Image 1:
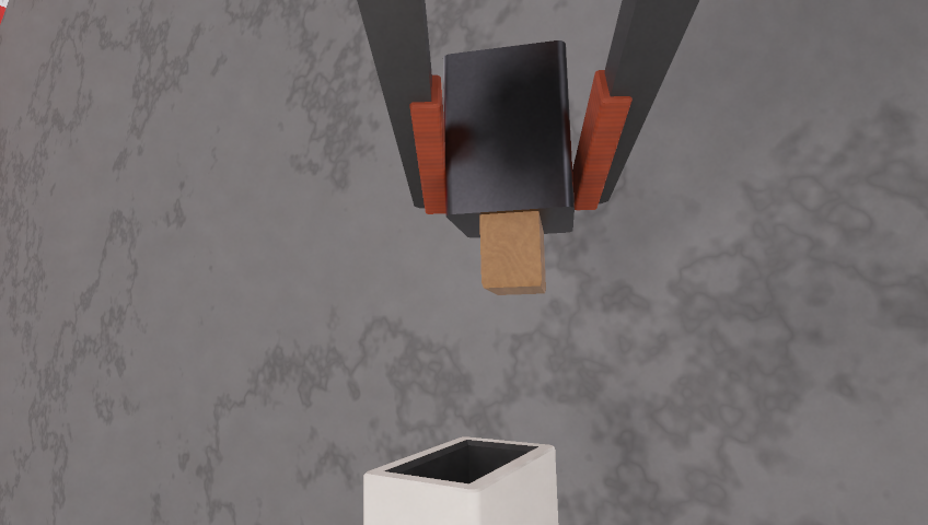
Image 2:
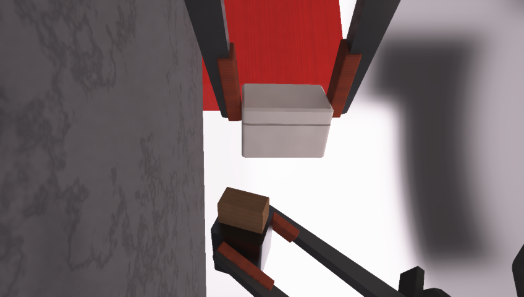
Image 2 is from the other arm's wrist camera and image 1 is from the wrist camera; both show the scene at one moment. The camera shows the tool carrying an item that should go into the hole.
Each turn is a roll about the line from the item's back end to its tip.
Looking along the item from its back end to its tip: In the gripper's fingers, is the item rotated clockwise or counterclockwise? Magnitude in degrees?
clockwise, 10°

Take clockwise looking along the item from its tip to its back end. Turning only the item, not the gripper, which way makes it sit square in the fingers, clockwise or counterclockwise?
clockwise

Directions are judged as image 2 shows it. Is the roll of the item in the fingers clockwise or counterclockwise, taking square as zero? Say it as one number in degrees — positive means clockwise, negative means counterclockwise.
-10

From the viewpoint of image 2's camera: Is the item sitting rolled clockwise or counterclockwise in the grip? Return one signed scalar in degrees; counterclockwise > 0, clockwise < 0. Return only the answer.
+10
